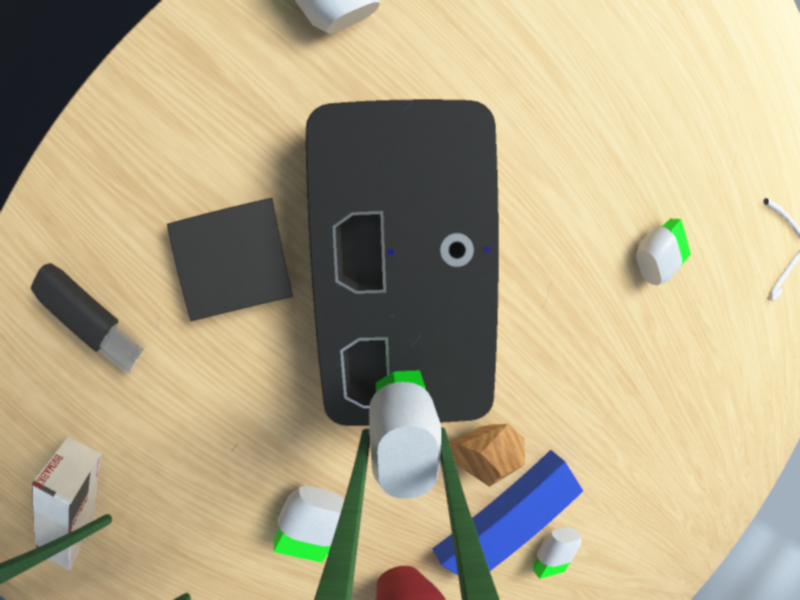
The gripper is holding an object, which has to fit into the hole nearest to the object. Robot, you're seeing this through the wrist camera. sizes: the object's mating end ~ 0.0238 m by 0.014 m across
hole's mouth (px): (365, 374)
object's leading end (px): (398, 404)
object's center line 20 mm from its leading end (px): (403, 436)
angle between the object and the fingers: 5 deg
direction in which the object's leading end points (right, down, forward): [-0.08, -0.21, 0.97]
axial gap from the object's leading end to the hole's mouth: 8.5 mm
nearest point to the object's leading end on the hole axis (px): (364, 384)
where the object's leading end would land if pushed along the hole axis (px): (397, 393)
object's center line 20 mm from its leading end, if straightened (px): (399, 436)
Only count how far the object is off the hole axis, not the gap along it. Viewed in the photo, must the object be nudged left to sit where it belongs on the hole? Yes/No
Yes
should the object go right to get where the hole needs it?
no
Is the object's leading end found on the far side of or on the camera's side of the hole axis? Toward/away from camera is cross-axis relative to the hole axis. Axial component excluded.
far side
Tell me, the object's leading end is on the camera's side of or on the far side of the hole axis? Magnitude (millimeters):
6.7 mm to the far side
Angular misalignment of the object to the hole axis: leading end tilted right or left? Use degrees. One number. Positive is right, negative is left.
-3
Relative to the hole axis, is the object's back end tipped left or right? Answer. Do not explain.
right
